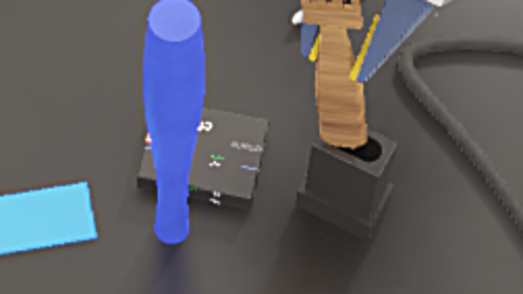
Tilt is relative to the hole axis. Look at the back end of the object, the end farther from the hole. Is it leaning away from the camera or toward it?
Away
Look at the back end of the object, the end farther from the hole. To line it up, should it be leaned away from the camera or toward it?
Toward it
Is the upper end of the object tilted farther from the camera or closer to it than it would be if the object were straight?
farther
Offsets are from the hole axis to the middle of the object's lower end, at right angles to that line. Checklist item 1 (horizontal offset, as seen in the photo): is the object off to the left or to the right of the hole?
Left
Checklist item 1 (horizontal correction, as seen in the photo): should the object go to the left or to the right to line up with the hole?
Right
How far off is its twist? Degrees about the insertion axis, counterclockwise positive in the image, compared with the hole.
+17
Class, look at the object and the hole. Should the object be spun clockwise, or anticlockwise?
clockwise
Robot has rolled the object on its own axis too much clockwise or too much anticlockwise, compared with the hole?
anticlockwise
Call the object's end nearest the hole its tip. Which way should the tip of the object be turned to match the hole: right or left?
Left
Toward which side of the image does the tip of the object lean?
Right
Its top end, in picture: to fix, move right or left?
right
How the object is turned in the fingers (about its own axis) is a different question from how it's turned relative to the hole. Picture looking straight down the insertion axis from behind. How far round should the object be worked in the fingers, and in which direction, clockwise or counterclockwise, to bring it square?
17° clockwise
